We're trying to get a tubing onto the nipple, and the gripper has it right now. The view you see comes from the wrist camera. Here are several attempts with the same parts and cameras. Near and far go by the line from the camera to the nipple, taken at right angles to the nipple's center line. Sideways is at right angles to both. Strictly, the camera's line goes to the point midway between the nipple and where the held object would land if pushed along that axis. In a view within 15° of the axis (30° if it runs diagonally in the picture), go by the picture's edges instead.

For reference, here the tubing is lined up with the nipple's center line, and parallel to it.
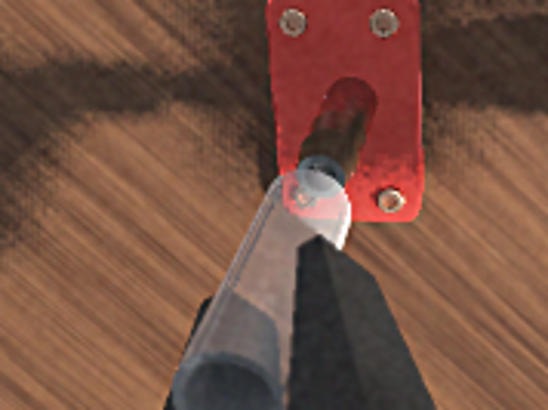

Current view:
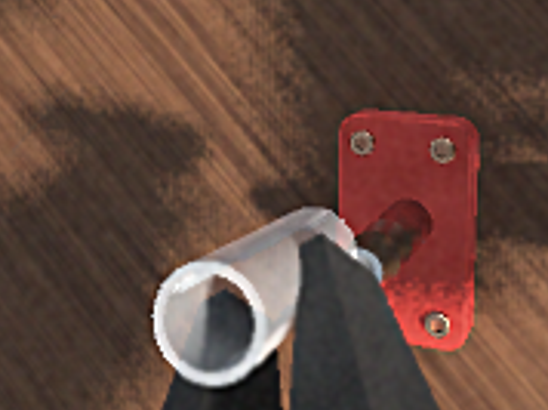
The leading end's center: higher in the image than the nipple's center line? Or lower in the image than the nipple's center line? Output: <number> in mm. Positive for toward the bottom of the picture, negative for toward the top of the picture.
-10.0

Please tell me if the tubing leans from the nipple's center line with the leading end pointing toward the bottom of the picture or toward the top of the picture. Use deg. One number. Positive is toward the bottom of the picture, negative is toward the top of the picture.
7

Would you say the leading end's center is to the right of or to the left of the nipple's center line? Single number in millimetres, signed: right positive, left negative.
0.0

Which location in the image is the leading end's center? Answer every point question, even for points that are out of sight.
[315, 250]

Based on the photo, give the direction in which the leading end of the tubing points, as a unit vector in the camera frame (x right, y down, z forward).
[0.29, 0.02, 0.96]

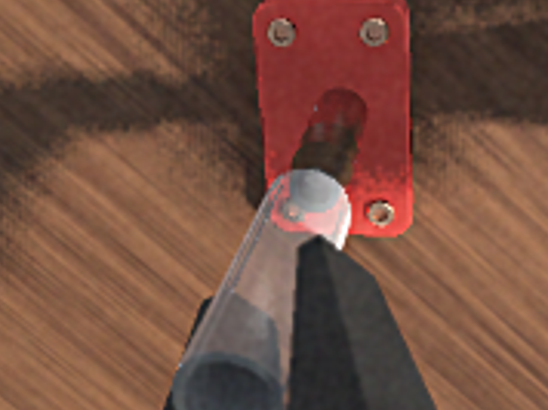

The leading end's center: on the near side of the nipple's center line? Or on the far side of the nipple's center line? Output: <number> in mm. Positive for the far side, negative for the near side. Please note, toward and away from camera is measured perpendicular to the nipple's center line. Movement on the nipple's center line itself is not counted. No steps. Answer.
0.0

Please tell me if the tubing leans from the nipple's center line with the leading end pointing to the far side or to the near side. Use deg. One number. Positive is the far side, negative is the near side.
-2

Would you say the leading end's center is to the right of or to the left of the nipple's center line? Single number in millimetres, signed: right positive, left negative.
0.0

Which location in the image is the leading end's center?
[308, 206]

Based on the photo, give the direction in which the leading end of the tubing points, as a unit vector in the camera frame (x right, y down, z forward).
[0.21, -0.36, 0.91]

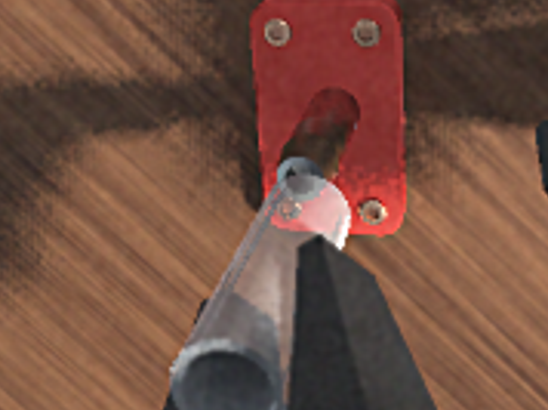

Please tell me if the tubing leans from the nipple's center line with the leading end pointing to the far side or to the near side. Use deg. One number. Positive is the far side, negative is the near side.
0

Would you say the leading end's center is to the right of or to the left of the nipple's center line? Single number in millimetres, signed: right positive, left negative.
3.1

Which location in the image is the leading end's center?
[307, 213]

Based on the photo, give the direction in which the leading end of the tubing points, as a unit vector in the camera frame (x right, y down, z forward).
[0.21, -0.30, 0.93]

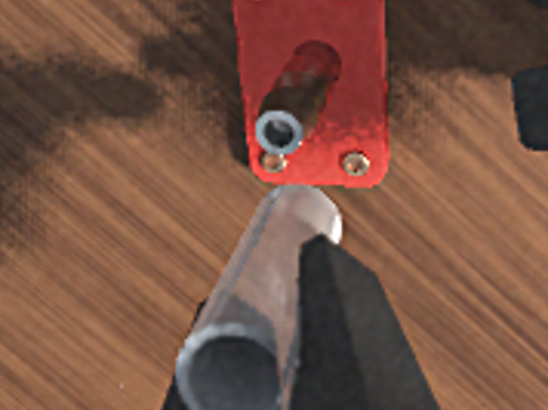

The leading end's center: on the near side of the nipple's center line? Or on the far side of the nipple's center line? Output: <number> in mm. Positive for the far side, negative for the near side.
5.7

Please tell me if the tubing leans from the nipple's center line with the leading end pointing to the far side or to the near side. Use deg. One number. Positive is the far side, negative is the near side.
9

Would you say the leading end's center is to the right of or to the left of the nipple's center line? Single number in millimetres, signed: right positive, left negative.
8.5

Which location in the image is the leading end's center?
[298, 223]

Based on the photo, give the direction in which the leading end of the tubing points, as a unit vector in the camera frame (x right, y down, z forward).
[0.16, -0.23, 0.96]

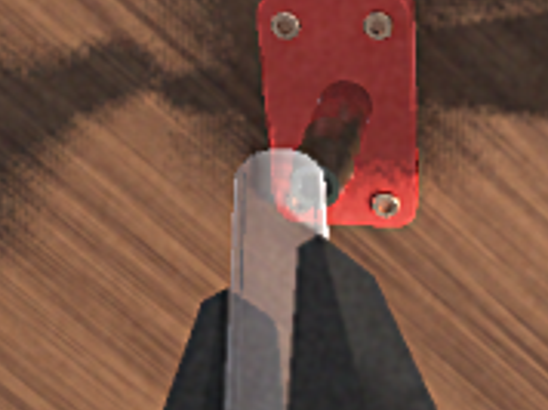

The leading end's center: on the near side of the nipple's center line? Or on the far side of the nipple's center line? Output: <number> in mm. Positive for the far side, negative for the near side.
-3.3

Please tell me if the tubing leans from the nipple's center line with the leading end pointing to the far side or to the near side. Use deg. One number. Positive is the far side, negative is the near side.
-11

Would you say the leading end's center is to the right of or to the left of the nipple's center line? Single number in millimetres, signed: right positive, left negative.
-5.2

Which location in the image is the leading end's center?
[279, 179]

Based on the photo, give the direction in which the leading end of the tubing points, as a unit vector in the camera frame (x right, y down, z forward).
[-0.03, -0.62, 0.78]

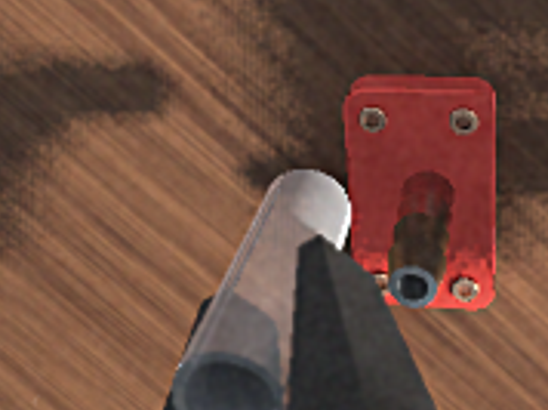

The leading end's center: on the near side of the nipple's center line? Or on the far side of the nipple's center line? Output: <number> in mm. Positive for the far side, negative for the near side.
-13.5

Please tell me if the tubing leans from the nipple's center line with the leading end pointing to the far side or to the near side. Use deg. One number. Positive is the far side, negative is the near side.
0

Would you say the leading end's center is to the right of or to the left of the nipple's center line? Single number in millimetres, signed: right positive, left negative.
-17.9

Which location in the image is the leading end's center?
[308, 206]

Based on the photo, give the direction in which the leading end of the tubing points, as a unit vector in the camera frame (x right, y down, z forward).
[0.21, -0.36, 0.91]

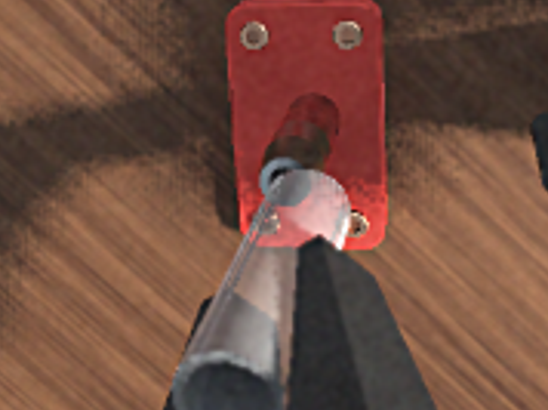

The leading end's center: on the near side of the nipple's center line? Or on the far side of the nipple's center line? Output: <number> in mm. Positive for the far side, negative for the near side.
1.1

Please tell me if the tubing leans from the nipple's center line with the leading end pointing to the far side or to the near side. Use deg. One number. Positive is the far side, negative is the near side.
-7

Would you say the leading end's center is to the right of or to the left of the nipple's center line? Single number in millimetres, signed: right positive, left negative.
4.4

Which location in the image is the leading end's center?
[308, 206]

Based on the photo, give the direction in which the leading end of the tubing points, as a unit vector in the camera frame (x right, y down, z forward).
[0.21, -0.36, 0.91]
